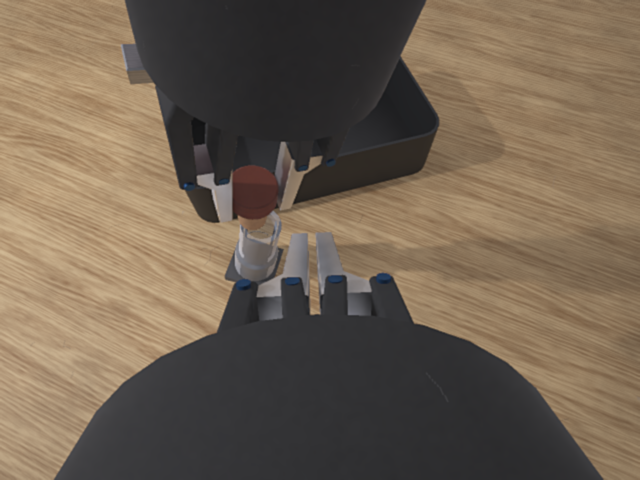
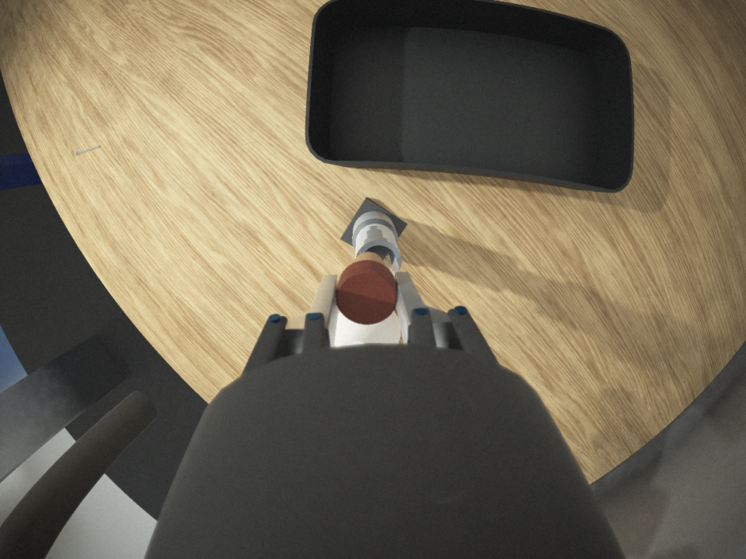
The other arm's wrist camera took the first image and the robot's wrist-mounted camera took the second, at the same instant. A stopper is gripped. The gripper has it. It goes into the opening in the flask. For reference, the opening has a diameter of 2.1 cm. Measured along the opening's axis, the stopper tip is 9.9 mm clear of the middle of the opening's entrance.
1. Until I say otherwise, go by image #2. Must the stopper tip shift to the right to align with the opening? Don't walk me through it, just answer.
yes
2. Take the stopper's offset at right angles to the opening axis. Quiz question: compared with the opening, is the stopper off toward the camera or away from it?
Toward it
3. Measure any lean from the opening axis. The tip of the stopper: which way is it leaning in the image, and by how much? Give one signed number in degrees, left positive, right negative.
-3°
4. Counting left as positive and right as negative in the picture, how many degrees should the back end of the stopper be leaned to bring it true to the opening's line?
-3°
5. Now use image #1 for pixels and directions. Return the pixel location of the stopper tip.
(252, 217)
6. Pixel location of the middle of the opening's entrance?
(261, 224)
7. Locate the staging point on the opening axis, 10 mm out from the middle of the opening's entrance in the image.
(262, 217)
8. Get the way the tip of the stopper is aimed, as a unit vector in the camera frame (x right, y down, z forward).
[-0.17, 0.40, 0.90]
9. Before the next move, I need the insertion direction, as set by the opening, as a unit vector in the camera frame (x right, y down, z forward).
[-0.21, 0.42, 0.88]
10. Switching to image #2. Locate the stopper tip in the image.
(368, 266)
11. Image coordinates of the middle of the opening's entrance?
(378, 262)
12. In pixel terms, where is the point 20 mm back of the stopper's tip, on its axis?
(367, 282)
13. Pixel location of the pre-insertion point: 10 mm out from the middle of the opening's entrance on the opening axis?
(379, 268)
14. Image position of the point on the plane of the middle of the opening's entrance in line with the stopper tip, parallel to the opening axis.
(368, 260)
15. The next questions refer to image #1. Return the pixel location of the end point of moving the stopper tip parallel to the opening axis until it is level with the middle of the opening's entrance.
(251, 224)
